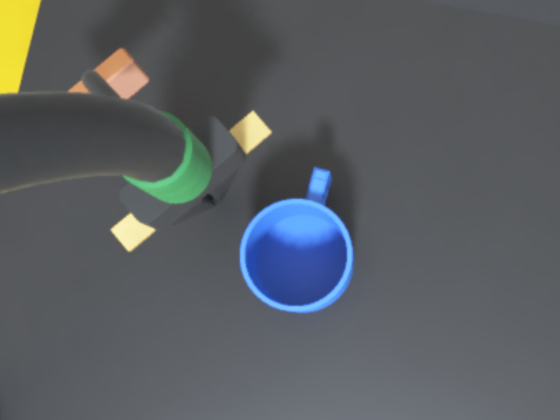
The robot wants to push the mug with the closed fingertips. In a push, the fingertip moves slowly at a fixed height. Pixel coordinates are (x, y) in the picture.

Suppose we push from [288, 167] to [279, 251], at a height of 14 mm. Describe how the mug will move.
It slides, and turns counterclockwise by about 35° (seen from above).
